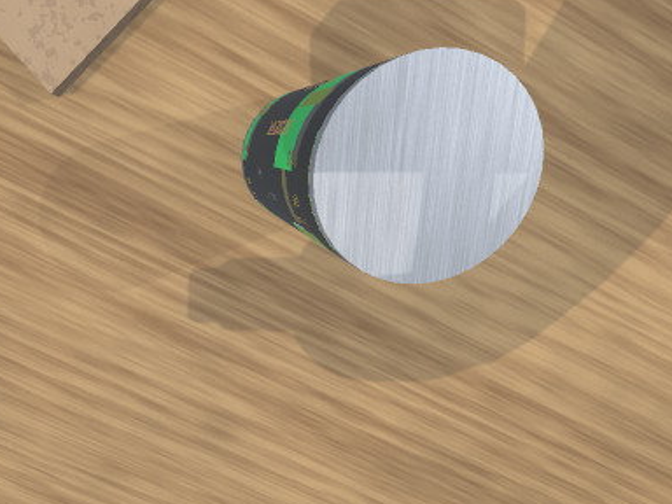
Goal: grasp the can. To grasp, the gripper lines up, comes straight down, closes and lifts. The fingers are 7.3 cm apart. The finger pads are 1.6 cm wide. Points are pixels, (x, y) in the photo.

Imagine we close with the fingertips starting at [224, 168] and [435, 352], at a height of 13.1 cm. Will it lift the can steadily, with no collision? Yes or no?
No
